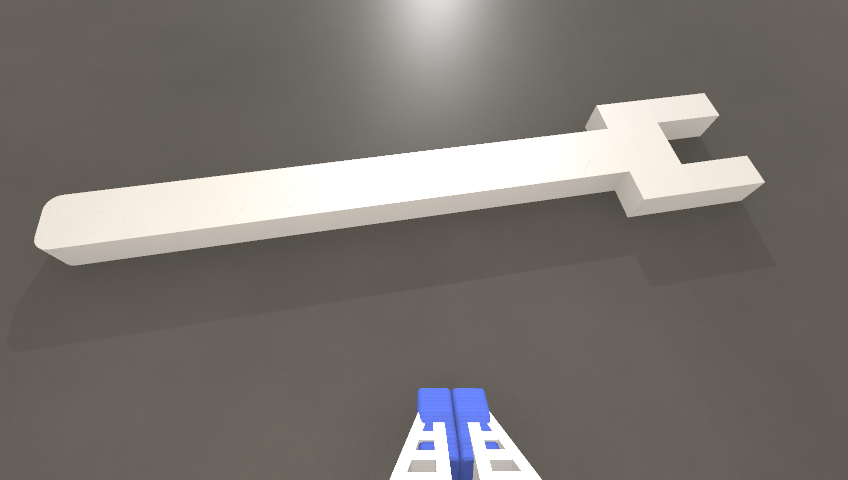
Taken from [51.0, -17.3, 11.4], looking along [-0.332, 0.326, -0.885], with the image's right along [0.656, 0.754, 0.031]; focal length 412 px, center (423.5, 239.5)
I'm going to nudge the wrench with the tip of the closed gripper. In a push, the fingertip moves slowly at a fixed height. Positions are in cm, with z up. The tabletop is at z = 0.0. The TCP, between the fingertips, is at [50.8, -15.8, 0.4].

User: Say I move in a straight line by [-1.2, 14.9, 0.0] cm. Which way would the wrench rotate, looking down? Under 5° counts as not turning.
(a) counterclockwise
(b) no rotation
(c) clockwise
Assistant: a
